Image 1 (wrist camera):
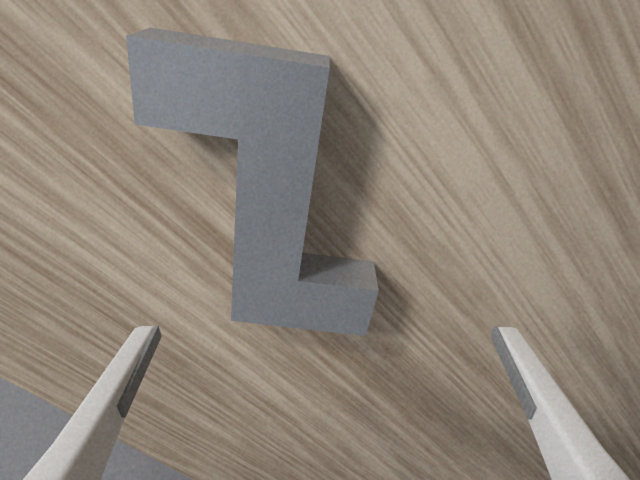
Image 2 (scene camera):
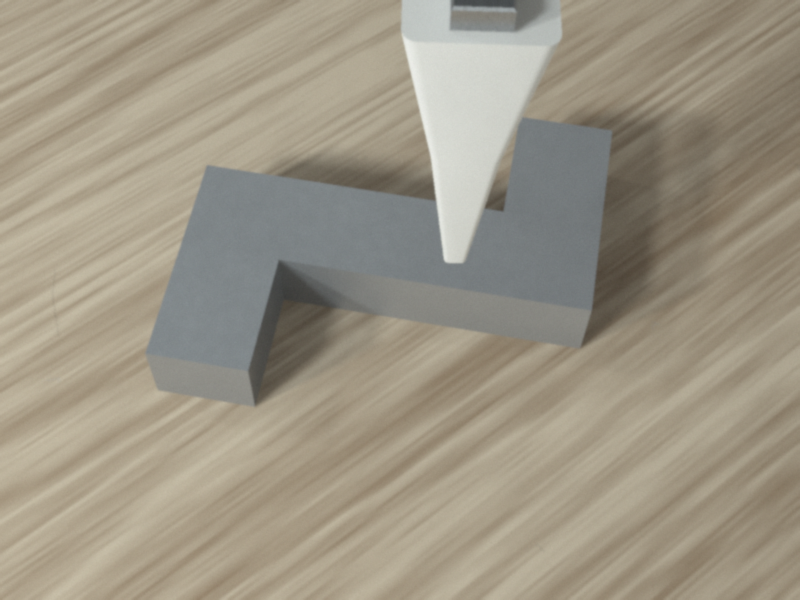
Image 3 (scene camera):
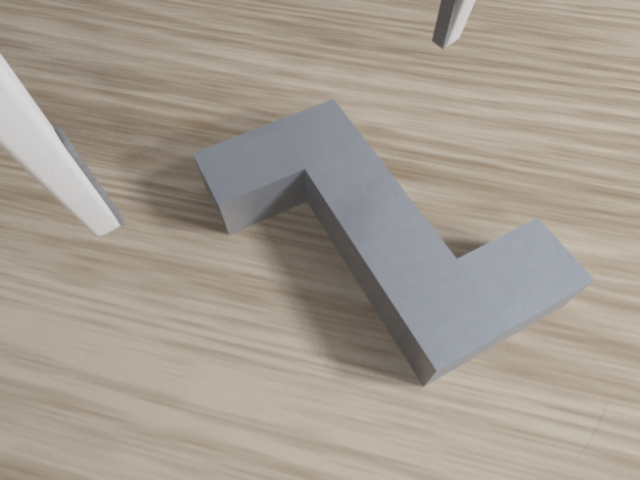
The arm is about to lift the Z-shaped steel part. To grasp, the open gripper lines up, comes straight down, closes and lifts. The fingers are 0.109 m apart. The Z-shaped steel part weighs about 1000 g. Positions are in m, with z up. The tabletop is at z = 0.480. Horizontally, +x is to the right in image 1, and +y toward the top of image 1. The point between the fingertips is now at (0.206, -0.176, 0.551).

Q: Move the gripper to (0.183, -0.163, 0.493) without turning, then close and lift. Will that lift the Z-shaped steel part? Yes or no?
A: Yes
